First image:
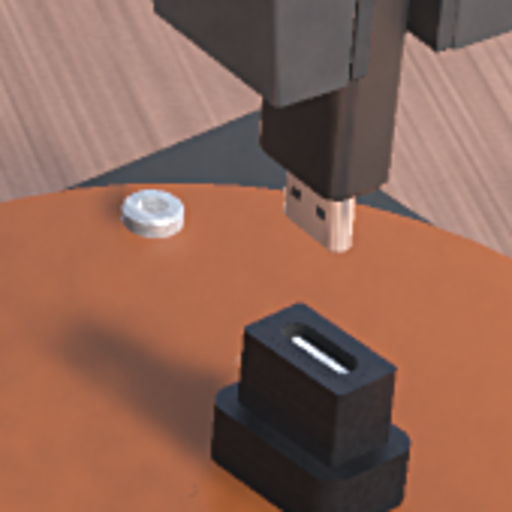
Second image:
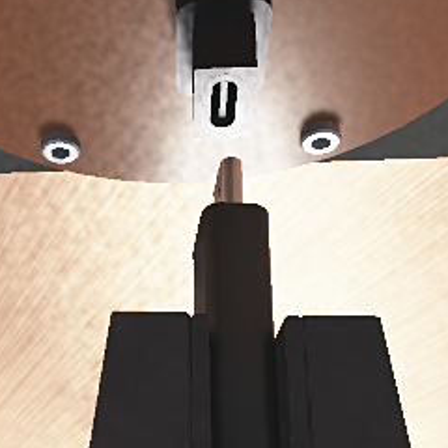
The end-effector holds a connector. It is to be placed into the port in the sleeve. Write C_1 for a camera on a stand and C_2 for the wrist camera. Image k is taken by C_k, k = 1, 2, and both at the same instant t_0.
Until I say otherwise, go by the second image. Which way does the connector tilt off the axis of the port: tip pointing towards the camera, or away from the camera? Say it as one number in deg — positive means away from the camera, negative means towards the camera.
0
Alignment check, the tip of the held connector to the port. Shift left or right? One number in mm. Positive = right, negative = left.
-0.1
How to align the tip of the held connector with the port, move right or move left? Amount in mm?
left, 0.1 mm
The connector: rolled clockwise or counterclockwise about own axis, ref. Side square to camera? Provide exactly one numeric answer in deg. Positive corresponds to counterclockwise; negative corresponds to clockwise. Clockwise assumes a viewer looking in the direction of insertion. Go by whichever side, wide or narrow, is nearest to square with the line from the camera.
-9
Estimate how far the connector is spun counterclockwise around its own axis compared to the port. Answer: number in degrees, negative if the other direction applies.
-5
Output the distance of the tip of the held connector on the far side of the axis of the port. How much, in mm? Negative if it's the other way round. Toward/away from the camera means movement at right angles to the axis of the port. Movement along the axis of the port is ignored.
-2.0
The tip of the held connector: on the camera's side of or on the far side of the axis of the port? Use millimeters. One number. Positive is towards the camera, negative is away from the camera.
2.0
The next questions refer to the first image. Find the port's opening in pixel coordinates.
(320, 348)
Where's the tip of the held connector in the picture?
(316, 230)
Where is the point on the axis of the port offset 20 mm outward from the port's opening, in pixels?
(339, 160)
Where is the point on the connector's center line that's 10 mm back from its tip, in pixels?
(326, 135)
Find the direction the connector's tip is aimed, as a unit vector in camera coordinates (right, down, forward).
[-0.07, 0.82, 0.57]
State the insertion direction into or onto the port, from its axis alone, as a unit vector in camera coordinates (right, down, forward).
[-0.07, 0.82, 0.57]
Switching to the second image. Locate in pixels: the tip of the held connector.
(227, 176)
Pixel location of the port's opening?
(223, 104)
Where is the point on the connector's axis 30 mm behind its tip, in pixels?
(235, 422)
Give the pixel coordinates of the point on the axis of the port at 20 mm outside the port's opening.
(228, 249)
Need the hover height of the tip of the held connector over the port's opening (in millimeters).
11.6 mm
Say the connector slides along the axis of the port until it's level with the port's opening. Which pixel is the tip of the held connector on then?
(224, 94)
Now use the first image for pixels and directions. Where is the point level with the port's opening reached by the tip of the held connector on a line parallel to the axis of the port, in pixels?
(305, 337)
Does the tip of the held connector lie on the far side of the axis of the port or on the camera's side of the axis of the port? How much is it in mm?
far side, 1.4 mm
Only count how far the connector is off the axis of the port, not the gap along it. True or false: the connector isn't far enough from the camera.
False
